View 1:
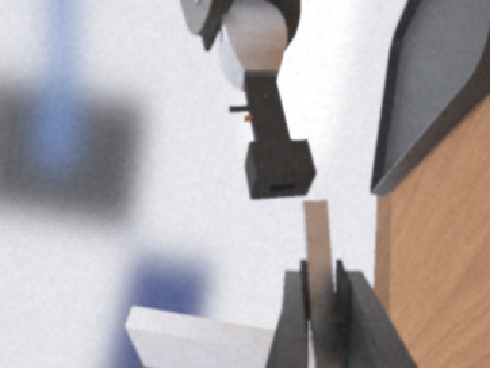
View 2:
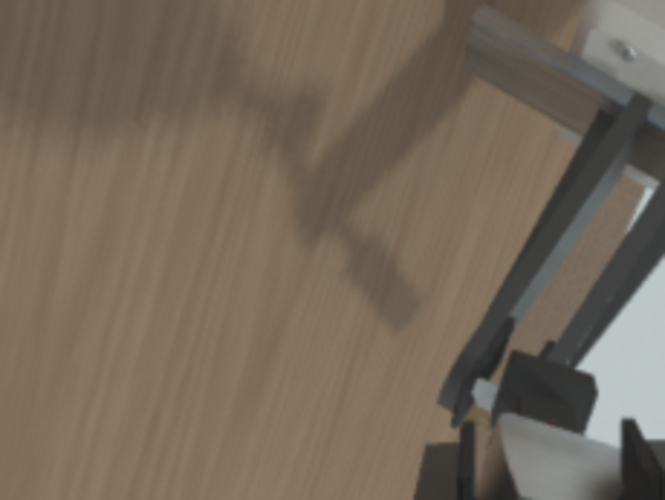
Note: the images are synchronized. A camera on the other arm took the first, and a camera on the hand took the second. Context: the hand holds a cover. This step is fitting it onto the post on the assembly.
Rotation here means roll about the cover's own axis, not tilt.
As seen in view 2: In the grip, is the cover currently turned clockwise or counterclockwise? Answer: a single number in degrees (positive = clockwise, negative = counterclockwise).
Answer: 18.2
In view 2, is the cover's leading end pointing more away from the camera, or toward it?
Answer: away
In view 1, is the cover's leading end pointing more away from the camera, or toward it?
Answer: toward
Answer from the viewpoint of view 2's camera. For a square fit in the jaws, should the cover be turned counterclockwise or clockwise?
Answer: counterclockwise
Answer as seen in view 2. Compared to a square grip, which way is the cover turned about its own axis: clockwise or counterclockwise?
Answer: clockwise
